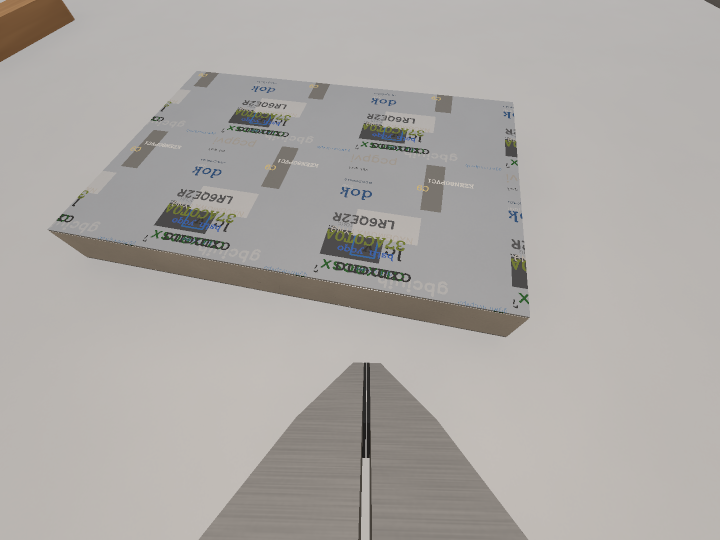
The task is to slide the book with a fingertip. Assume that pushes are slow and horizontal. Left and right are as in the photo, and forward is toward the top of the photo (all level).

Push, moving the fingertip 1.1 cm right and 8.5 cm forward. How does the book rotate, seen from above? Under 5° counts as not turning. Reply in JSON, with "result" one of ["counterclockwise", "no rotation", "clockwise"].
{"result": "counterclockwise"}

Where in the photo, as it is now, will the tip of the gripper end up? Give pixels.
(386, 193)

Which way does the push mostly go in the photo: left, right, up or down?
up

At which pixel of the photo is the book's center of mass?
(316, 173)
